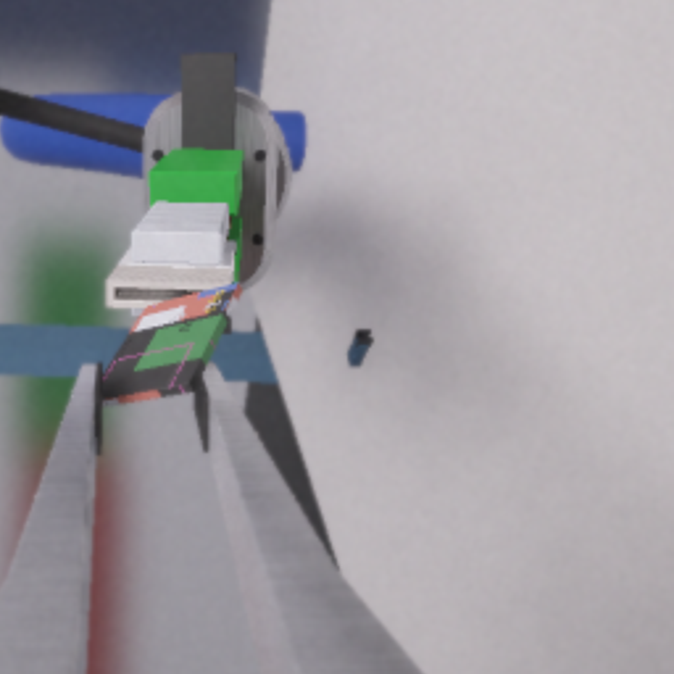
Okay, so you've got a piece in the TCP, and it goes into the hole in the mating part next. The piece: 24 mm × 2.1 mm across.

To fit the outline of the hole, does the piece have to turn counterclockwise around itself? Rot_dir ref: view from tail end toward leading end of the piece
No
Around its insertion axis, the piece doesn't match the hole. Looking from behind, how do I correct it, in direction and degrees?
Clockwise by 25°
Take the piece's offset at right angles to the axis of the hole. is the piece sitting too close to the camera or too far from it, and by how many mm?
too close to the camera, 5.2 mm
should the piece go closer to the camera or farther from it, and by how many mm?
farther from the camera, 5.2 mm
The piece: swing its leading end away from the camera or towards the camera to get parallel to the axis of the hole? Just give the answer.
Away
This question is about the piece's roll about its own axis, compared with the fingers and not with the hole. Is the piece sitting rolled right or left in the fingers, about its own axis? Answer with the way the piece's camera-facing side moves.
Left
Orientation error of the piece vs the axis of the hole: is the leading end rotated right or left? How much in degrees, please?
7° right
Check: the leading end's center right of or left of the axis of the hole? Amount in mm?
5.7 mm right
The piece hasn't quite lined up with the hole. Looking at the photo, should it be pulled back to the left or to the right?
It should be pulled back to the left.
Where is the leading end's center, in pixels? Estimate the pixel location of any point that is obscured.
(192,298)
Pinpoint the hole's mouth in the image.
(166,296)
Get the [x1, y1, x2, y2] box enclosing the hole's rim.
[114, 288, 220, 304]
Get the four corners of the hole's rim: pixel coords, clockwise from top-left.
(114,288), (220,291), (220,304), (114,300)
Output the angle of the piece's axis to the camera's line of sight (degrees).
41
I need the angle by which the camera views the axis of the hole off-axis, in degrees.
19
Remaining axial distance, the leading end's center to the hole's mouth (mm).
10.4 mm
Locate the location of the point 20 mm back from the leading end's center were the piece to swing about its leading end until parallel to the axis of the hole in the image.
(183,330)
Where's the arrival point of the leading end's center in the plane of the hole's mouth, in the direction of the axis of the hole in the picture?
(196,284)
